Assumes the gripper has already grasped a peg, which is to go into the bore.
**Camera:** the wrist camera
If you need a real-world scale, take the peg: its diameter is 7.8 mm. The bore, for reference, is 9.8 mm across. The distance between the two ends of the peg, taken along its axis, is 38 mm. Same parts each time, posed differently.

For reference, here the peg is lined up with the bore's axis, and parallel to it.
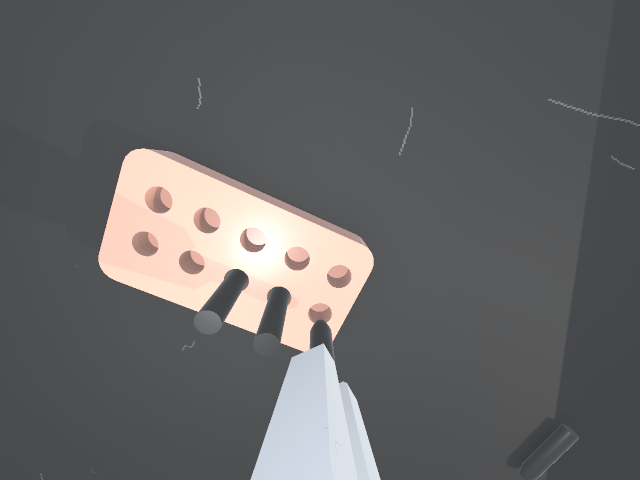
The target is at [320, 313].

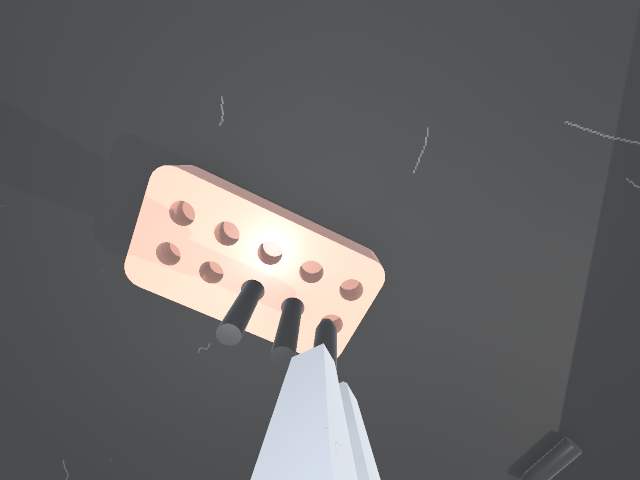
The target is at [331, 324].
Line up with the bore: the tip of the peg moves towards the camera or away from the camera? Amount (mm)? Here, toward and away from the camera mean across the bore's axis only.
away, 7.4 mm

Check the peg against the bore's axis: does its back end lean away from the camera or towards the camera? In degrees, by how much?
0 degrees
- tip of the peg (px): [326, 324]
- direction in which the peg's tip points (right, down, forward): [0.08, -0.28, 0.96]

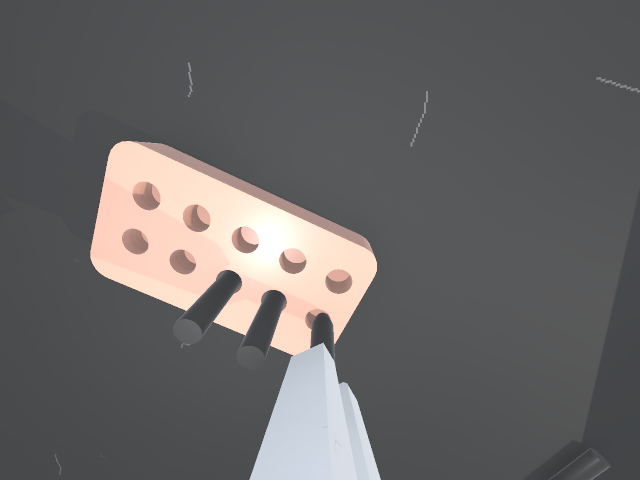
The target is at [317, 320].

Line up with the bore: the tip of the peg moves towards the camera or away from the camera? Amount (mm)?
away, 1.4 mm

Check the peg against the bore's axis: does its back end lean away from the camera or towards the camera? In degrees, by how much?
away, 4 degrees
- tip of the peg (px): [322, 318]
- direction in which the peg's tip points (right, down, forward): [0.02, -0.36, 0.93]

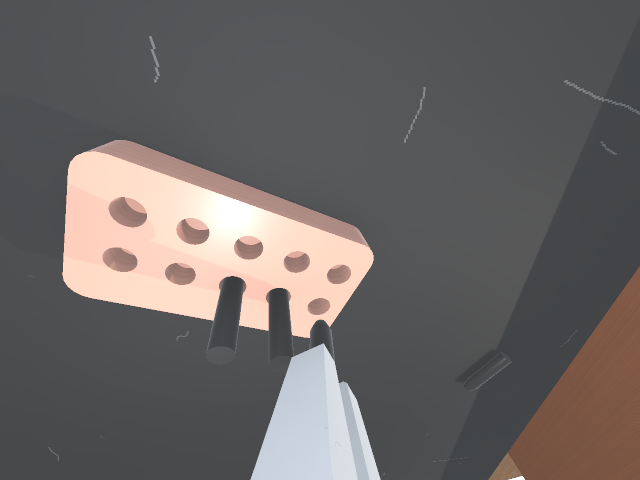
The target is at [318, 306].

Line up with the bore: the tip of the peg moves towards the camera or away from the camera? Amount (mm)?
away, 1.8 mm

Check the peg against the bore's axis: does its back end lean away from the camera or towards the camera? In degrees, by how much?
towards, 17 degrees
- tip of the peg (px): [320, 325]
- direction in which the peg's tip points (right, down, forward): [-0.02, -0.26, 0.97]

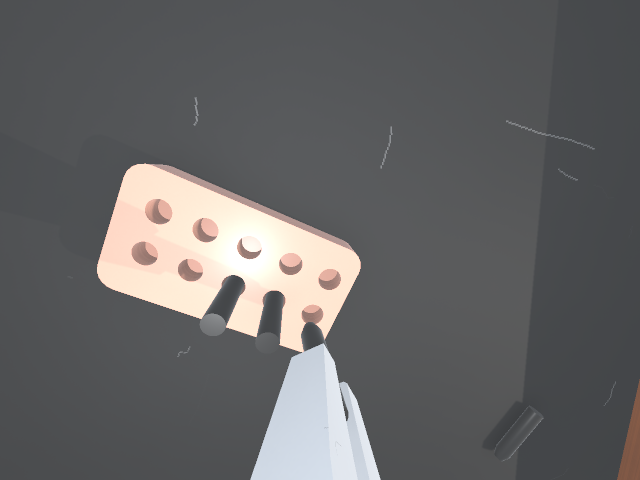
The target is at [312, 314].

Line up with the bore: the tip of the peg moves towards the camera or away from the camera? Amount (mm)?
away, 4.0 mm

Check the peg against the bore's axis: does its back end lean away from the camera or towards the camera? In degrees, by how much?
towards, 1 degree
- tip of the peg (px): [309, 327]
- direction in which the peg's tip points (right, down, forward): [-0.17, -0.22, 0.96]
